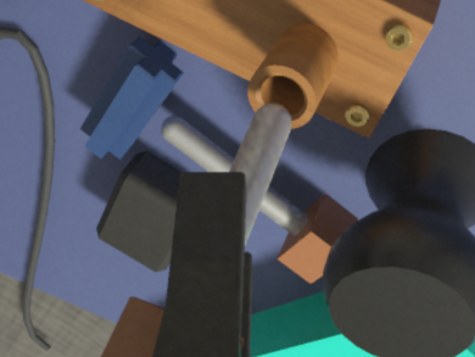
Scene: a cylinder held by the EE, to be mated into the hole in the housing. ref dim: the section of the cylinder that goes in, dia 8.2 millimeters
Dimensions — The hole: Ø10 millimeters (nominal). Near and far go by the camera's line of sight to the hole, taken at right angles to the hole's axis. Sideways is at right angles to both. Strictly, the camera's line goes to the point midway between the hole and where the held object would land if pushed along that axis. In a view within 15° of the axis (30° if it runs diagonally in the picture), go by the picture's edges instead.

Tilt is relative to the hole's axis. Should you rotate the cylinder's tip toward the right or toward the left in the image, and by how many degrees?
Toward the right, 5.6°
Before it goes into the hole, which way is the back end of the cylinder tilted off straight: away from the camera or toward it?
The back end is tilted 11.2° away from the camera.
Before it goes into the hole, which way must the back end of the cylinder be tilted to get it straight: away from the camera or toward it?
The back end must be tilted 11.2° toward the camera.
